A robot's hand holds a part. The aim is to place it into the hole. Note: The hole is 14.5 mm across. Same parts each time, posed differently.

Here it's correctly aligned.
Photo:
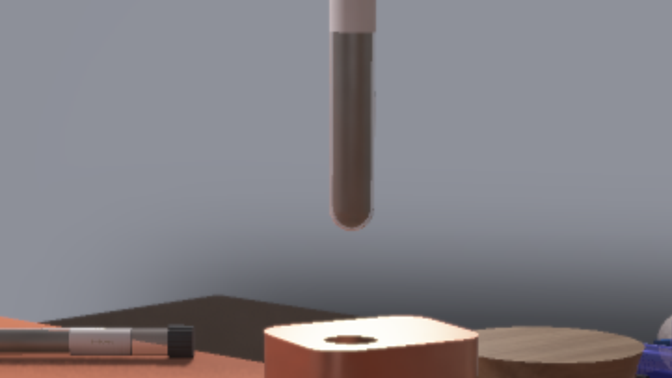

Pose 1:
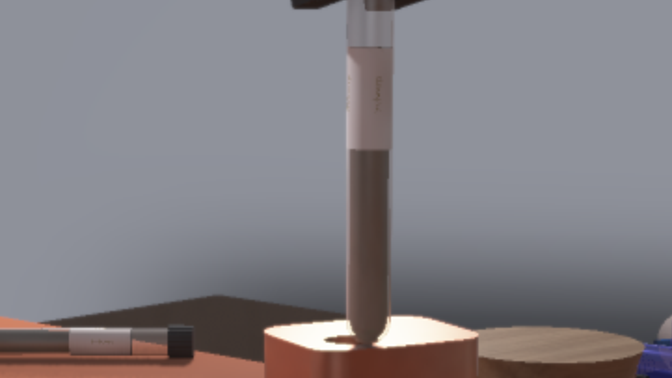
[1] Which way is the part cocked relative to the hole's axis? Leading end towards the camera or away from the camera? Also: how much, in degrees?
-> 0 degrees
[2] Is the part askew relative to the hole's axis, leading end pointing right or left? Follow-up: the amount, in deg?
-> 0 degrees
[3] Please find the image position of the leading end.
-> (368,343)
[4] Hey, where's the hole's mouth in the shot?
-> (350,340)

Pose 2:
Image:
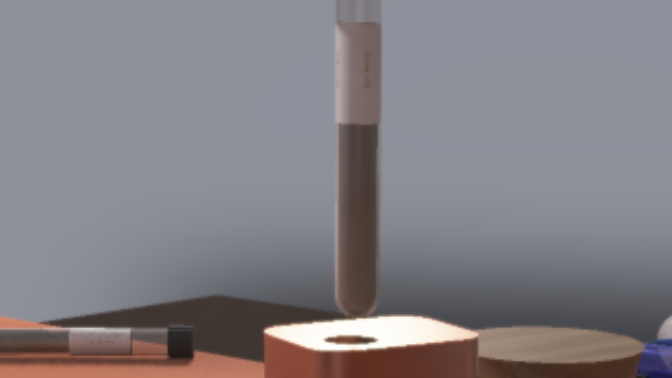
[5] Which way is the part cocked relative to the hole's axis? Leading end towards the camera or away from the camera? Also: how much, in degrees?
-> 0 degrees
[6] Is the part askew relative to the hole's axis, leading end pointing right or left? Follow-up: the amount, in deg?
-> 0 degrees
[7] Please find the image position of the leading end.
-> (357,317)
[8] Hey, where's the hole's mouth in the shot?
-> (350,340)

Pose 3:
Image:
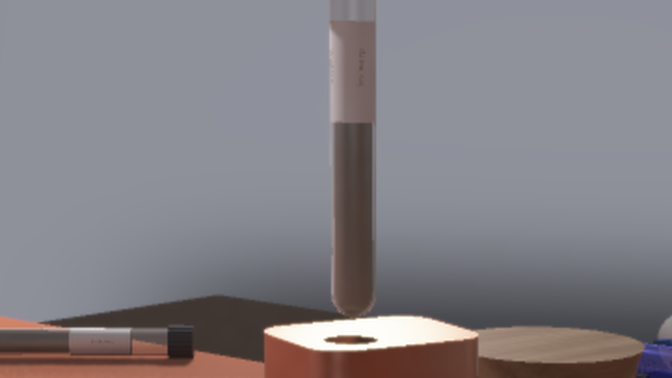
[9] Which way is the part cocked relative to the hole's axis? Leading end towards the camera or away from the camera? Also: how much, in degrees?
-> Towards, 1 degree
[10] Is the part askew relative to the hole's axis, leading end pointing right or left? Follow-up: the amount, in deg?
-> Right, 1 degree
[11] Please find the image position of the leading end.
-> (354,316)
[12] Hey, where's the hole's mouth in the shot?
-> (350,340)

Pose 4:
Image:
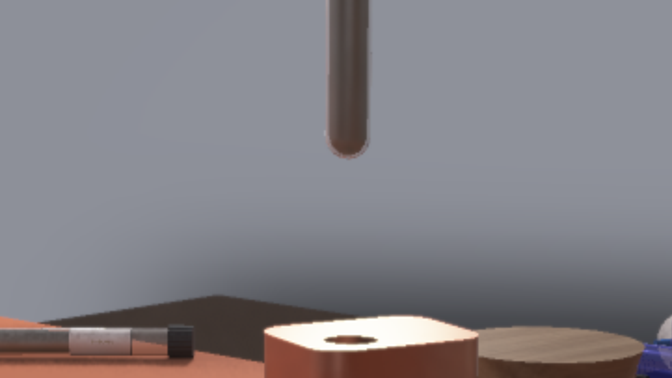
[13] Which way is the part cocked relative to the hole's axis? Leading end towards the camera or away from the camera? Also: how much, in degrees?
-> 0 degrees
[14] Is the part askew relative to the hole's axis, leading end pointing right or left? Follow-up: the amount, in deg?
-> 0 degrees
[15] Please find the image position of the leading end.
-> (347,158)
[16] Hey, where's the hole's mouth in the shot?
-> (350,340)

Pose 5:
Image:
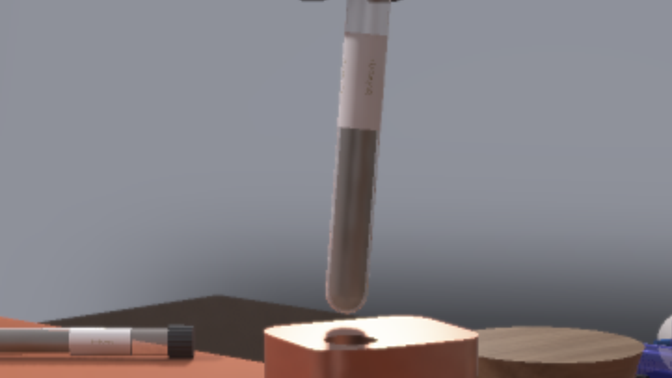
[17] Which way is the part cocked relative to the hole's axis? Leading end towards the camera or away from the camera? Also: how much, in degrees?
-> Towards, 2 degrees
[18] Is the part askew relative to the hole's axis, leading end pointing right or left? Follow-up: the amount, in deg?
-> Left, 4 degrees
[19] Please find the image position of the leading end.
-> (345,312)
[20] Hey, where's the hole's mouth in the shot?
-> (350,340)

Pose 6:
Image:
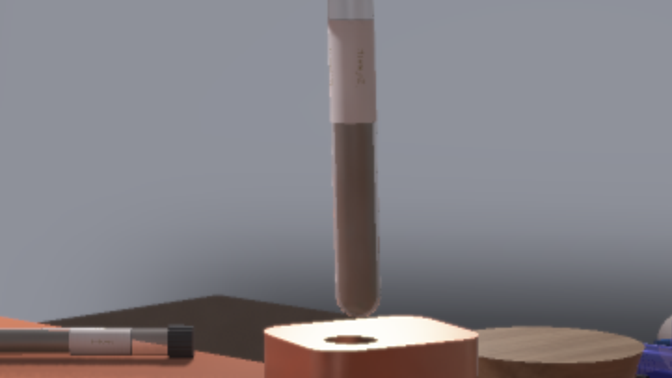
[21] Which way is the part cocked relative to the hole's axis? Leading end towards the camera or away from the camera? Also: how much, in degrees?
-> Away, 1 degree
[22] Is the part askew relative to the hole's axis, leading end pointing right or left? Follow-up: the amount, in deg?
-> Right, 2 degrees
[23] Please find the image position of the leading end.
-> (358,317)
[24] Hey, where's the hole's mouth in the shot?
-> (350,340)

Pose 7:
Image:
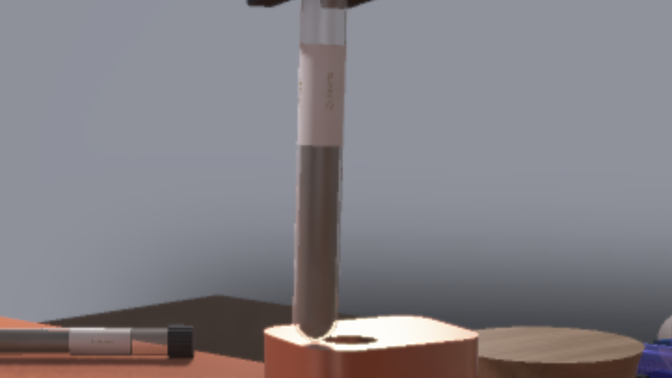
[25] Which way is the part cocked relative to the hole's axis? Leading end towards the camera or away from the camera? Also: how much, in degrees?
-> Towards, 2 degrees
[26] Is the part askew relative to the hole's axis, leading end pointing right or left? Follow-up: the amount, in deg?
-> Left, 1 degree
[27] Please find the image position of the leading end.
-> (314,341)
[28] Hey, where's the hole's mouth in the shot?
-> (350,340)
